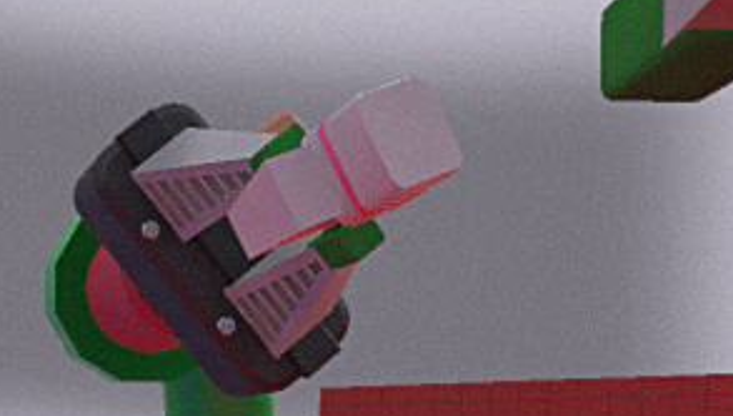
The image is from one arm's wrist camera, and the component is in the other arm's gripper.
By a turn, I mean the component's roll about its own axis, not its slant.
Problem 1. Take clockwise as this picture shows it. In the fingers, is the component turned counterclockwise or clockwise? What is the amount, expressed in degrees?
Clockwise, 16°
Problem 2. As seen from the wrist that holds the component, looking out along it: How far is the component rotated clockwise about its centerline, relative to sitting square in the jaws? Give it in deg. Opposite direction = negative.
-16
